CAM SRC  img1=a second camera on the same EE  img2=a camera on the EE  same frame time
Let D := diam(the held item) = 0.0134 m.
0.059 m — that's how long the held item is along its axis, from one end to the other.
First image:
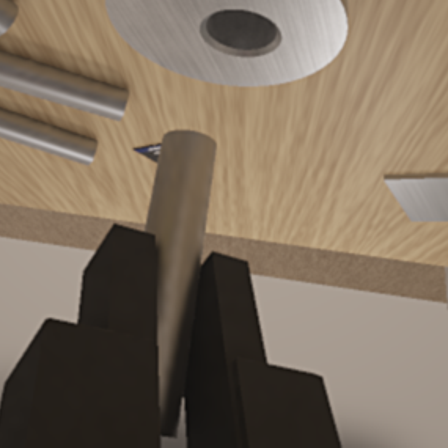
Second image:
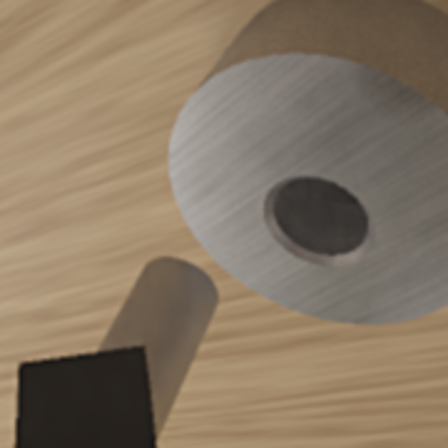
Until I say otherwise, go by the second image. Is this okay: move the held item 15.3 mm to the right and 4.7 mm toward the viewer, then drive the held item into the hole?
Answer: No. Tilt the held item's tail end 3° to the left, pivoting on its tip. Then make that move, and guide it straight in.
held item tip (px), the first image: [189, 142]
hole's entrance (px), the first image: [240, 34]
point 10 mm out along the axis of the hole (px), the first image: [234, 69]
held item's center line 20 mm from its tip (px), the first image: [176, 223]
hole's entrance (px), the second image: [317, 222]
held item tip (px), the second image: [179, 288]
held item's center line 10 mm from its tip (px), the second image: [156, 333]
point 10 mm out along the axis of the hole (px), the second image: [301, 259]
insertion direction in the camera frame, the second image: [0.40, -0.53, 0.75]
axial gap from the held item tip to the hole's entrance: 24.0 mm
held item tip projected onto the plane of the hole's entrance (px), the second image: [231, 199]
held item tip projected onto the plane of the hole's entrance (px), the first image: [205, 59]
